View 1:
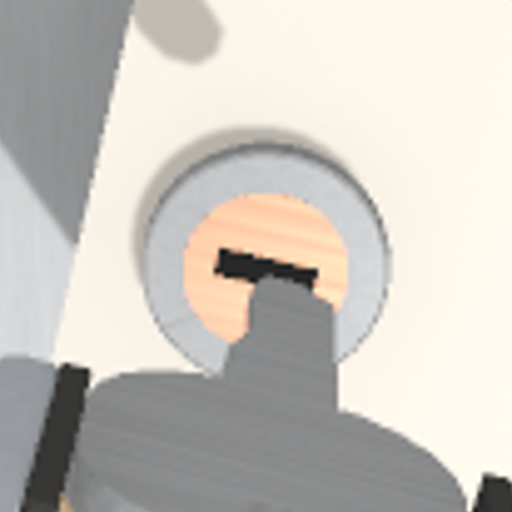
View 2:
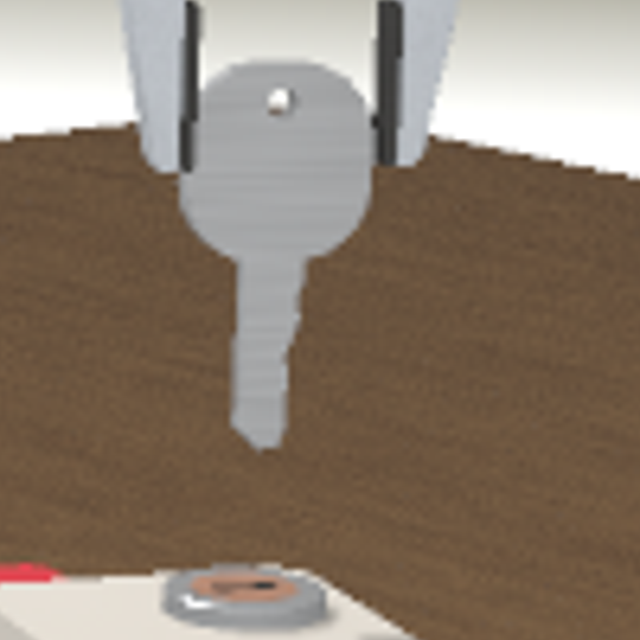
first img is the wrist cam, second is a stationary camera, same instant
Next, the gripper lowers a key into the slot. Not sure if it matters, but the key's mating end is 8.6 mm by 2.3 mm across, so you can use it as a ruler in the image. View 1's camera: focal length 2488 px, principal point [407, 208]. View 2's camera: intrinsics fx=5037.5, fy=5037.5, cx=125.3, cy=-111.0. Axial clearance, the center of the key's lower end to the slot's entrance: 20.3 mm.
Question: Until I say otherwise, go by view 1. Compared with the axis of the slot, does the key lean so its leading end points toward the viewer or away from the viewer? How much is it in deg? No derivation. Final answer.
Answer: 0°

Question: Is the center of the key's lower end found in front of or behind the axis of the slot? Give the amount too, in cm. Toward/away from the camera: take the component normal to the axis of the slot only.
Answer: 0.5 cm in front

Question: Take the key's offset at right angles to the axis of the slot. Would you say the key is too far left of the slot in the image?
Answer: No

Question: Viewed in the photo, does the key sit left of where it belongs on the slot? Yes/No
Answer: No
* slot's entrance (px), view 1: [265, 272]
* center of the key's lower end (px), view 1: [280, 292]
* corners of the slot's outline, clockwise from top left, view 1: [219, 246], [318, 269], [311, 297], [212, 274]
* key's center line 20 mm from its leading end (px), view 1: [275, 385]
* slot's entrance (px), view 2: [244, 587]
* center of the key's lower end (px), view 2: [264, 447]
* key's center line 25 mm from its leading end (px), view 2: [271, 260]
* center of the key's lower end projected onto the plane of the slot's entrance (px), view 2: [257, 597]
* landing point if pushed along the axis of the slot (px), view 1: [284, 215]

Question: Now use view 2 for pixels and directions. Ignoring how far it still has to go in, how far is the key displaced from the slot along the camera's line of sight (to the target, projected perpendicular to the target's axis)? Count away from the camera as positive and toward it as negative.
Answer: -5 mm
